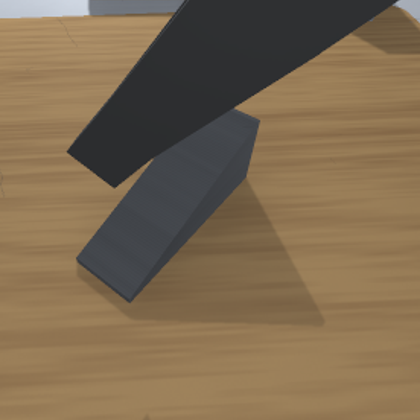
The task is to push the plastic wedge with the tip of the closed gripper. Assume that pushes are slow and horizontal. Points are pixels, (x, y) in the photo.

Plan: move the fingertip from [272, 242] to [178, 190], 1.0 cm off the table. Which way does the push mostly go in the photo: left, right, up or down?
left

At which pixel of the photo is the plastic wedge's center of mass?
[186, 182]

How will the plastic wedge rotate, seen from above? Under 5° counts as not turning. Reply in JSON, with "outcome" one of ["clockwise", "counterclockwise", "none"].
{"outcome": "clockwise"}
